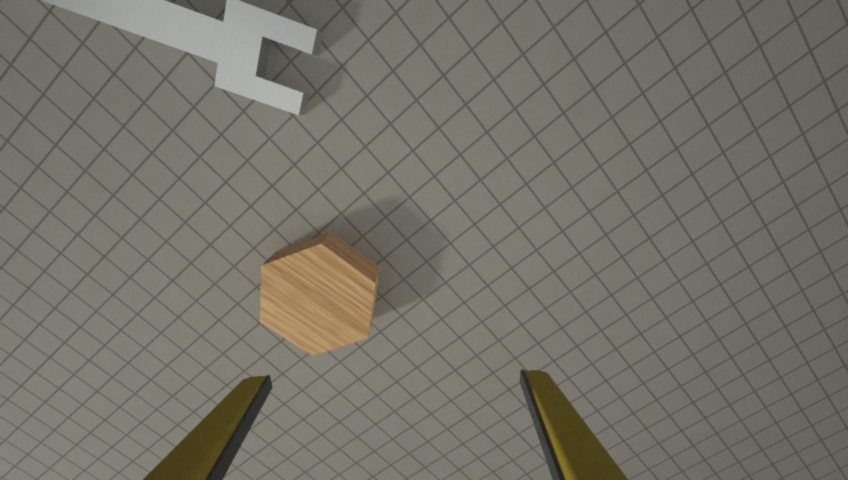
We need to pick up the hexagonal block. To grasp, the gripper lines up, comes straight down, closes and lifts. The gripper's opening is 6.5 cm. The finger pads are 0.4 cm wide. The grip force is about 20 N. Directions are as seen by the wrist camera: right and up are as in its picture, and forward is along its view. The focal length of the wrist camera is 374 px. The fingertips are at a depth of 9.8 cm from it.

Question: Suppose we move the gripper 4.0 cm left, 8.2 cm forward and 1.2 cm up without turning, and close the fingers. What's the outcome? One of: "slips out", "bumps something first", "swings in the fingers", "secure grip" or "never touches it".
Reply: secure grip

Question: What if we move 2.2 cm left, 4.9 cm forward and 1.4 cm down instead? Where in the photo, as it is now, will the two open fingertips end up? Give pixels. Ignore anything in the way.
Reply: [266, 370] and [432, 366]

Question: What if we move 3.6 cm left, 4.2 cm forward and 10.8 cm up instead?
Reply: [221, 50] and [394, 44]

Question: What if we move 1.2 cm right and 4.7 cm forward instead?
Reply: [351, 335] and [519, 331]

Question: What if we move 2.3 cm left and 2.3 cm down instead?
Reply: [183, 468] and [430, 463]
